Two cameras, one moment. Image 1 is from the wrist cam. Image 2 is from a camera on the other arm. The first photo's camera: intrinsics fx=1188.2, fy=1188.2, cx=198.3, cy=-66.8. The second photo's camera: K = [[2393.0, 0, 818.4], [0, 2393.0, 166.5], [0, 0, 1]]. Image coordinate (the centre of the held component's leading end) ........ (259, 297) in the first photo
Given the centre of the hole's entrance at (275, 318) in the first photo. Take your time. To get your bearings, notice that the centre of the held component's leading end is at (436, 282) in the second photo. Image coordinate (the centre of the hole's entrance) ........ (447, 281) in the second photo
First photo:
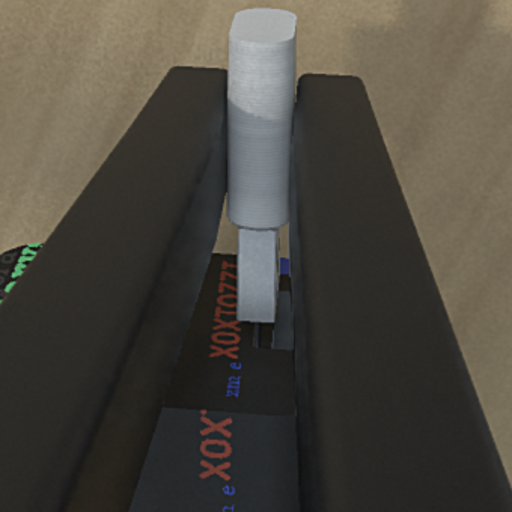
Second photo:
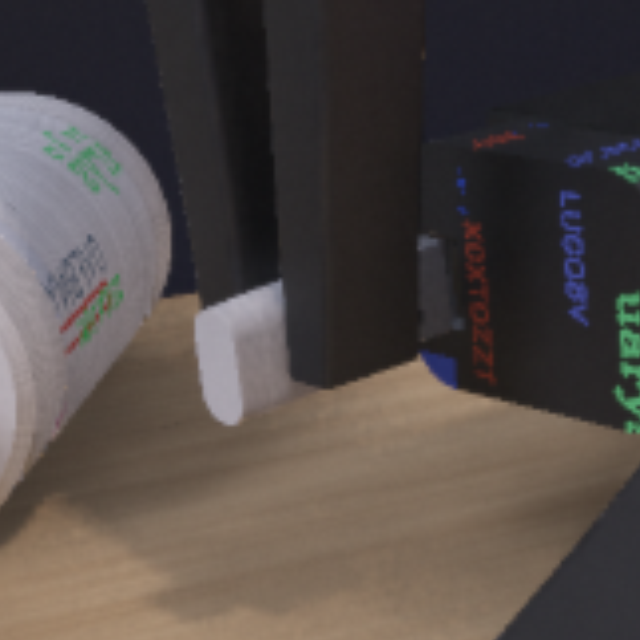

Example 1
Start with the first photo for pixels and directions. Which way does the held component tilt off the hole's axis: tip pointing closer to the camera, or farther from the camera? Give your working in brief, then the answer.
Tip at (259, 297)
30 mm back along its center line: (263, 61)
If it were straight, that would be at (266, 65)
The difference has a component of 5.0 px farther from the camera
At about 3.16 px/mm, that's 5.0 / 3.16 = 1.6 mm
Its tail end leans asin(1.6 / 30) = 3° that way, so its tip points closer to the camera
Final answer: Closer
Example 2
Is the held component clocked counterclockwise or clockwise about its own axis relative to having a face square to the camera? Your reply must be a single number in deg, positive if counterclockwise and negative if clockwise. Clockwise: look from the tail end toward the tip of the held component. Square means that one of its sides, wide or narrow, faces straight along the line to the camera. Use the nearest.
-3
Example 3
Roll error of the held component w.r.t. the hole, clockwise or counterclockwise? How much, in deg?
1° clockwise
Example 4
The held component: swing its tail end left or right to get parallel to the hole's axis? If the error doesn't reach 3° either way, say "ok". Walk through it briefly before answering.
Tip at (259, 297)
30 mm back along its center line: (263, 61)
If it were straight, that would be at (266, 65)
The difference has a component of 3.5 px left
At about 8.69 px/mm, that's 3.5 / 8.69 = 0.4 mm
Its tail end leans asin(0.4 / 30) = 1° that way, so its tip points right
Final answer: ok
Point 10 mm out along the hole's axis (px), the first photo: (277, 245)
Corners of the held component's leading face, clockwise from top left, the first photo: (244, 272), (279, 274), (274, 324), (236, 322)
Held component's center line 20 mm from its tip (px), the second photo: (314, 330)
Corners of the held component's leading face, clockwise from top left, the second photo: (419, 234), (443, 239), (454, 329), (429, 323)
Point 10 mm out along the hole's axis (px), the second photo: (387, 300)
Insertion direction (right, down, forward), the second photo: [0.64, -0.20, 0.74]
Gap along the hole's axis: 3.5 mm
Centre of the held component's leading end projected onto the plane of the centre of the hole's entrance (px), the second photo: (457, 275)
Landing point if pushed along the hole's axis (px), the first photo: (258, 322)
